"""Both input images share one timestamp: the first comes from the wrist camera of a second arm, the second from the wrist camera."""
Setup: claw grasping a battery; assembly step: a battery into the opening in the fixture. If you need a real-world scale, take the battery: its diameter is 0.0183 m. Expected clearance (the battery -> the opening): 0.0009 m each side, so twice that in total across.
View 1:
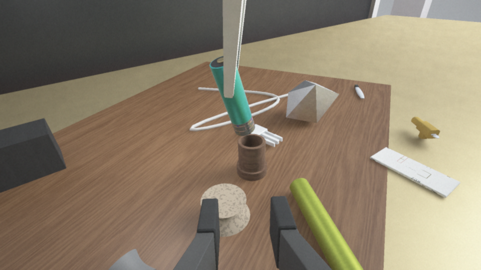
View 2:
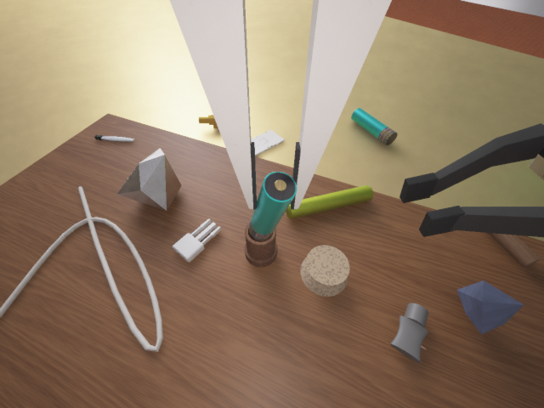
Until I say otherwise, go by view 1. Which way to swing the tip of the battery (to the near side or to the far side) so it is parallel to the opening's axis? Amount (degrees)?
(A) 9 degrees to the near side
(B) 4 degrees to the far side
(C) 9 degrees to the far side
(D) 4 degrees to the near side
A
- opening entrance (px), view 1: (251, 140)
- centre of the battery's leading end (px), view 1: (245, 129)
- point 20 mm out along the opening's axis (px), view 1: (251, 121)
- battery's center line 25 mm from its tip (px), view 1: (237, 106)
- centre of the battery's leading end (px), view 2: (260, 228)
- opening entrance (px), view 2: (260, 231)
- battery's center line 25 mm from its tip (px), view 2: (266, 215)
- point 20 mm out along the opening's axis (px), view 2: (260, 216)
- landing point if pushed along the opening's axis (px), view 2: (261, 237)
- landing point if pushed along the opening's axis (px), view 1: (245, 141)
